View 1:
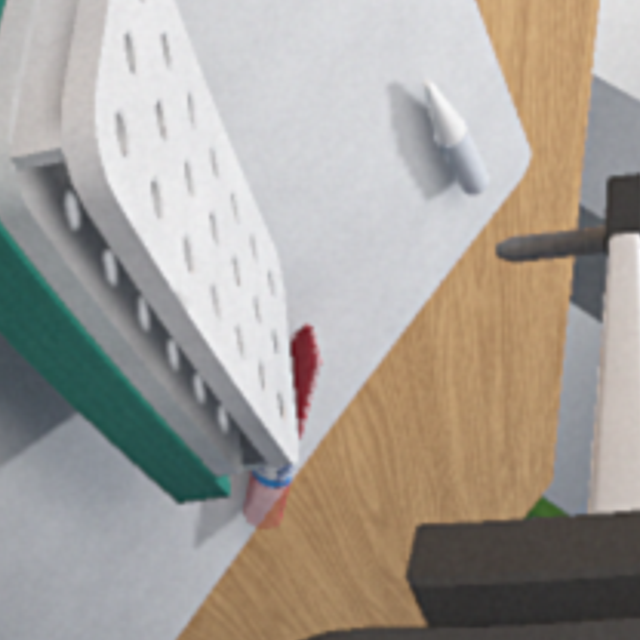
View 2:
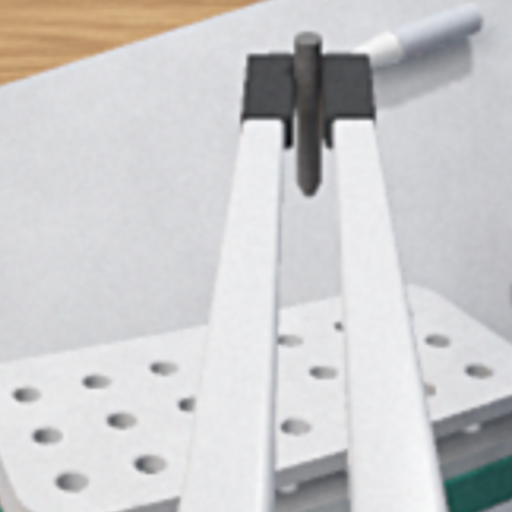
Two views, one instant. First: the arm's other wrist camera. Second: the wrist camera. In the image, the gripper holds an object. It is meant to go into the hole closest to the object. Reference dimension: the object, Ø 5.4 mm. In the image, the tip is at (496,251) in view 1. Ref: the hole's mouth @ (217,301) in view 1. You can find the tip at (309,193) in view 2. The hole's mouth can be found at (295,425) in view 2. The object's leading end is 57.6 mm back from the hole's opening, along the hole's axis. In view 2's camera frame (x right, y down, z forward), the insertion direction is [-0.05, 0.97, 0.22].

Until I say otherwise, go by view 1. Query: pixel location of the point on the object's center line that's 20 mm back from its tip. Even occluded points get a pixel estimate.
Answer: (595,240)

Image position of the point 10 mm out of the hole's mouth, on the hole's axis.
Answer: (264,293)

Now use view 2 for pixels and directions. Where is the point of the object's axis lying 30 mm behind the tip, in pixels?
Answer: (308,66)

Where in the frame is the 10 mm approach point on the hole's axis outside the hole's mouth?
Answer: (297,389)

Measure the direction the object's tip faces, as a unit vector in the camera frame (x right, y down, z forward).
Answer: [0.00, 0.89, 0.45]

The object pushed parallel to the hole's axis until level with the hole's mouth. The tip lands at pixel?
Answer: (297,423)

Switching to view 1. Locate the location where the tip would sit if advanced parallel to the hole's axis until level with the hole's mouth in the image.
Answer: (217,301)

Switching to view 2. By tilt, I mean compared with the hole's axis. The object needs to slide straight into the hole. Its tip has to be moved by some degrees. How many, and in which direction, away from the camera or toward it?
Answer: 14 degrees, toward the camera.

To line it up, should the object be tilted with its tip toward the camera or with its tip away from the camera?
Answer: Tilt it 14° with its tip toward the camera.

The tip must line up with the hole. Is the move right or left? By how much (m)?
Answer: 0.000 m

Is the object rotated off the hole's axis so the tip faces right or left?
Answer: Right

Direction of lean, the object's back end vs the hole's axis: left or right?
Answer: Left
